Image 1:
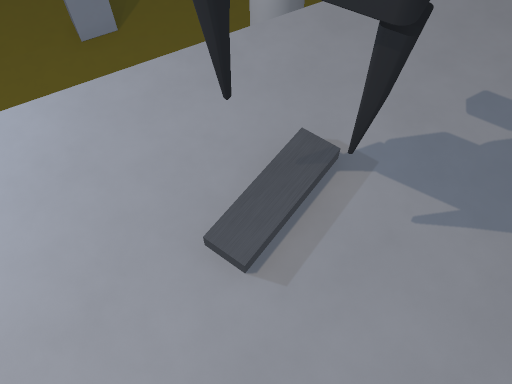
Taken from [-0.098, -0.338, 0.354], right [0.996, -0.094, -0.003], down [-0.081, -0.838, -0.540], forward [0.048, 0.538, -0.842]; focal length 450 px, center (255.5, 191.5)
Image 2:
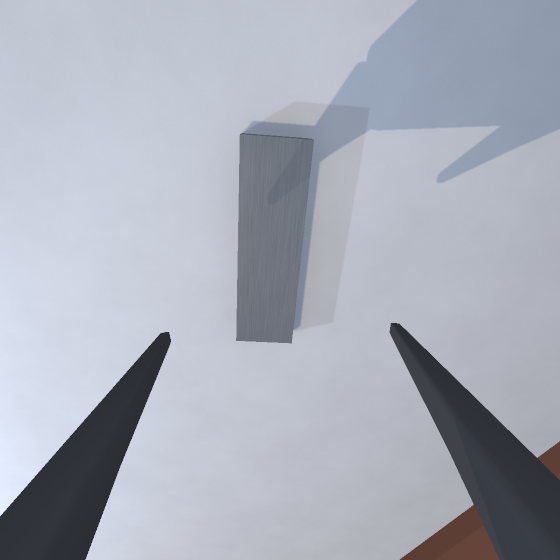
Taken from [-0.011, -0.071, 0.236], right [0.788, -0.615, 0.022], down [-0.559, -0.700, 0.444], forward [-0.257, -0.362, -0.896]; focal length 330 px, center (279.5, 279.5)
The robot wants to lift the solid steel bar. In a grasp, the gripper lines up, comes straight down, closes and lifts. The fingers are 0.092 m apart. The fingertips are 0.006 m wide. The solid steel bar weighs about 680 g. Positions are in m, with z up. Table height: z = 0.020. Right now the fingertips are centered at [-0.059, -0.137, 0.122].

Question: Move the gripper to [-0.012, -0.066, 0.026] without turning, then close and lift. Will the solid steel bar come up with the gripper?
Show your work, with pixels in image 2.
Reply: Open fingertips: [183, 112] and [346, 106]
Their height above the table: 0.006 m
Way in: clear.
Between the pads: nothing. They close 0.009 m to the side of it.
Answer: No

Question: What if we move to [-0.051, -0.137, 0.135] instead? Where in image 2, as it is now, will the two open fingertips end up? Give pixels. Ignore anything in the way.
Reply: [174, 347] and [418, 337]

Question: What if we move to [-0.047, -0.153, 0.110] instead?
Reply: [222, 331] and [422, 323]
